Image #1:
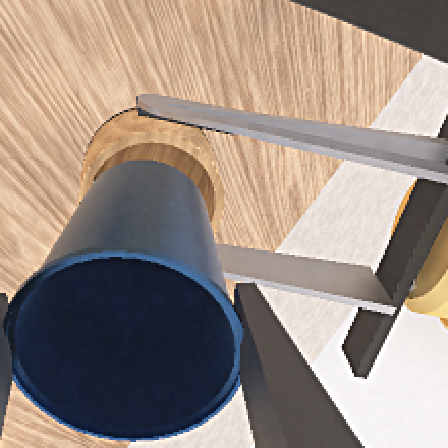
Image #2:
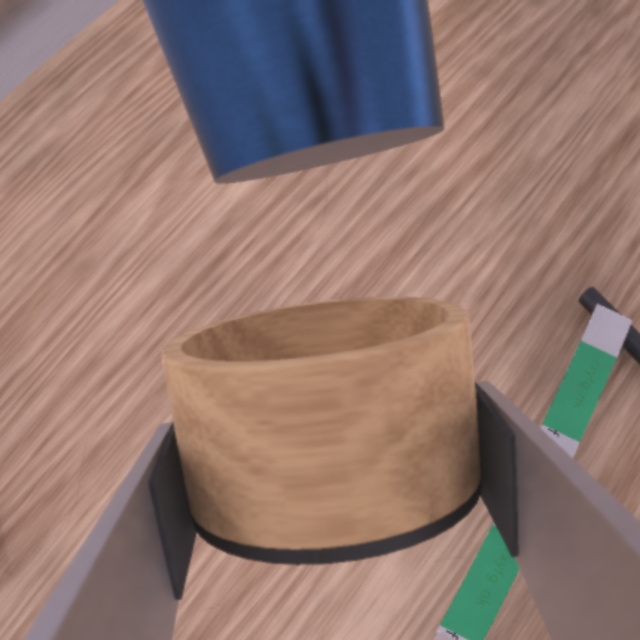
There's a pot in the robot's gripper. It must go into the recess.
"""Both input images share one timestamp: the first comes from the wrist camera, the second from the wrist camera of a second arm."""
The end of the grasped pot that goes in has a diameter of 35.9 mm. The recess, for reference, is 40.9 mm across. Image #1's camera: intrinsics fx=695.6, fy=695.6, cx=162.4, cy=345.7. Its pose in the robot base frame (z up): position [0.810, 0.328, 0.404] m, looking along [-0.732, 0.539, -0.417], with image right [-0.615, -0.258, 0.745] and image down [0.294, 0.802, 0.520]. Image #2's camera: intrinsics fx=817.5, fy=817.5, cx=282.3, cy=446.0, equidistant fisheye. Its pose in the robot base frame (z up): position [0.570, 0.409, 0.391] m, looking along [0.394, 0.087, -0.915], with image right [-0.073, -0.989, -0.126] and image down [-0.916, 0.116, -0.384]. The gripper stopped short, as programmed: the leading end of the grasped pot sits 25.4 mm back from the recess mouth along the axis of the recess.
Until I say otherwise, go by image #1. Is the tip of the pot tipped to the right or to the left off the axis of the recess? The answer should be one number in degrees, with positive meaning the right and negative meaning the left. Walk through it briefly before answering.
Tip at [144, 218]
50 mm back along its center line: [128, 325]
If it were straight, that would be at [150, 310]
The difference has a component of 22.6 px to the left
At about 4.37 px/mm, that's 22.6 / 4.37 = 5.2 mm
Its tail end leans asin(5.2 / 50) = 6° that way, so its tip points to the right
So: 6
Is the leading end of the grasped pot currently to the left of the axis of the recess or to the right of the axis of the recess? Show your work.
Tip at [144, 218], recess at [151, 204]
Gap along the axis ≈ 25.4 mm
Pushed straight in, it lands at [142, 185]
Its miss has a component of 7.6 px to the left
Scale that way ≈ 3.14 px/mm
Offset = 7.6 / 3.14 = 2.4 mm
So: Left
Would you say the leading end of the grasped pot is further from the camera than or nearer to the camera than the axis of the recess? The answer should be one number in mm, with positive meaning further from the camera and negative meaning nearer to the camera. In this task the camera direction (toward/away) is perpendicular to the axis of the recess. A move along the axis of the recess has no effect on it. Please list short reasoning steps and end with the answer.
Image #1: tip at [144, 218], recess at [151, 204]
Image #2: tip at [329, 154], recess at [314, 326]
Let g be the gap along the axis, d the offset away from image #1's camera, and s the offset to the right in image #1
s ≈ -2.4 mm
In image #1 it looks 3.7 mm out along the axis: 0.39 g + 0.92 d + 0.01 s = 3.7
In image #2 it looks 25.7 mm out along the axis: 0.98 g - 0.05 d - 0.18 s = 25.7
Solving: g = 25.4 mm, d = -6.7 mm
So: -6.7
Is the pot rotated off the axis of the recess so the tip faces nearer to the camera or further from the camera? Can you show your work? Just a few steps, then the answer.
Tip at [144, 218]
50 mm back along its center line: [128, 325]
If it were straight, that would be at [150, 310]
The difference has a component of 14.2 px further from the camera
At about 3.7 px/mm, that's 14.2 / 3.7 = 3.8 mm
Its tail end leans asin(3.8 / 50) = 4° that way, so its tip points nearer to the camera
So: Nearer
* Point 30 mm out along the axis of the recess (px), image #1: [155, 246]
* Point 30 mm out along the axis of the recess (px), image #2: [286, 128]
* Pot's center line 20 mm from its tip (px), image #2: [297, 32]
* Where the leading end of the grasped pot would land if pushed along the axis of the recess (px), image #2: [350, 316]
